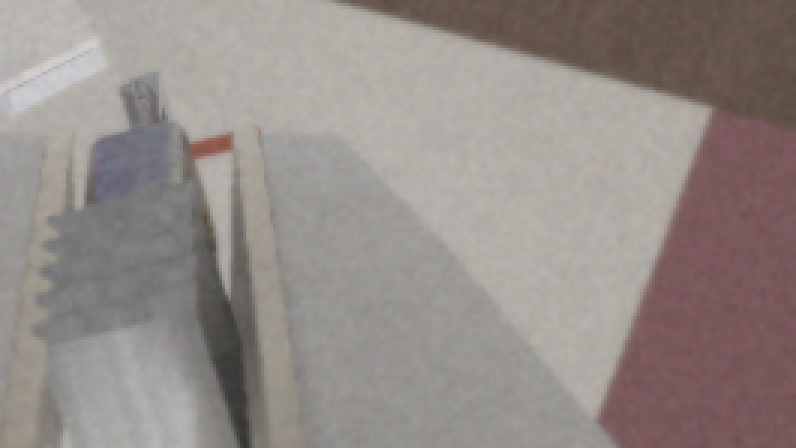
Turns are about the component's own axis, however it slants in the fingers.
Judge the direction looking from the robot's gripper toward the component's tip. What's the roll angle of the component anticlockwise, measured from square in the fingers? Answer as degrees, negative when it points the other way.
16
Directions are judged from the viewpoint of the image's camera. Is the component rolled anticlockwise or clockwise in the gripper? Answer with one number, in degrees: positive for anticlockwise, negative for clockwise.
16
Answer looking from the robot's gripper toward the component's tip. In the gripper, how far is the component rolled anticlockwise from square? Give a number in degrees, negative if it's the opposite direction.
16
